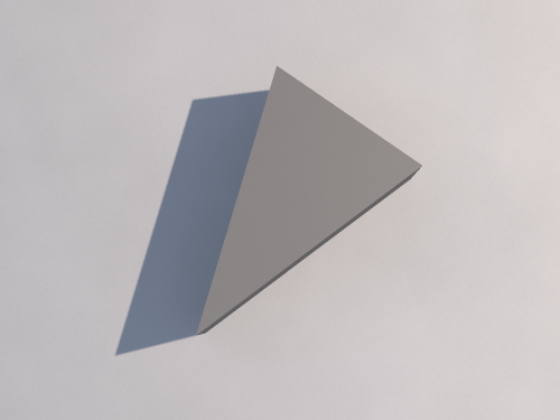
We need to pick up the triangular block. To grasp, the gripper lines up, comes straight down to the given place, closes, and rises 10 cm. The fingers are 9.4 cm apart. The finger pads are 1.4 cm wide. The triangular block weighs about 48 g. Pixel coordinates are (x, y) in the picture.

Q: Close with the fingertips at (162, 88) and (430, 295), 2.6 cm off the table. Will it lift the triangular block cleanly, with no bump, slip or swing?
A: Yes.
